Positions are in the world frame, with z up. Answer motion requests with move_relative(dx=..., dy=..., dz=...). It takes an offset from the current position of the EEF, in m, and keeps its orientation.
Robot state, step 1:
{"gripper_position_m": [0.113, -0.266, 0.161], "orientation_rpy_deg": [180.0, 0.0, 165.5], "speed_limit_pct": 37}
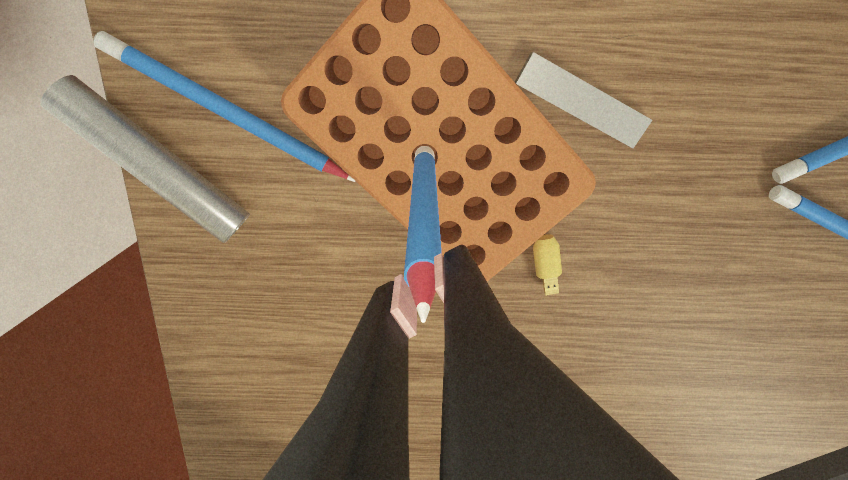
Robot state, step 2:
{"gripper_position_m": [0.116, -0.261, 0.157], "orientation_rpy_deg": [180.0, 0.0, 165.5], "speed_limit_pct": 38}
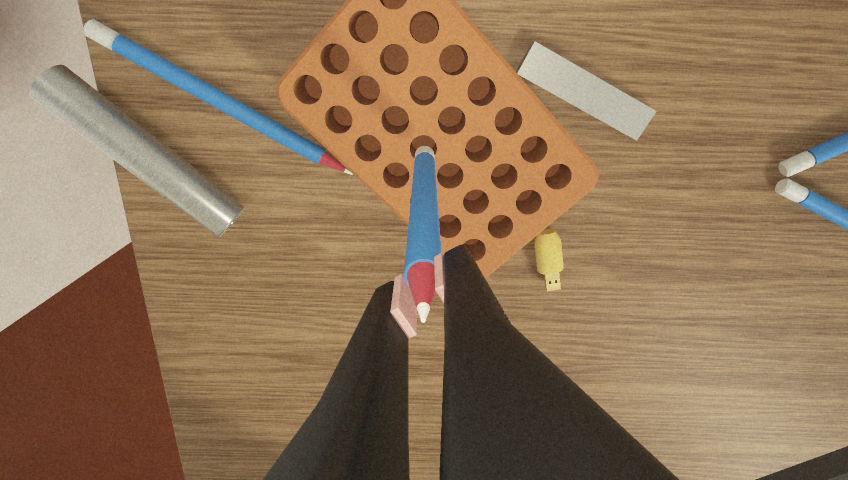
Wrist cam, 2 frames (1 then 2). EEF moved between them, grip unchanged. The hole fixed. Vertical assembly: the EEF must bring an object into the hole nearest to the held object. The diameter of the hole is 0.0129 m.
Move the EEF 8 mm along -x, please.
move_relative(dx=-0.008, dy=0.000, dz=0.000)
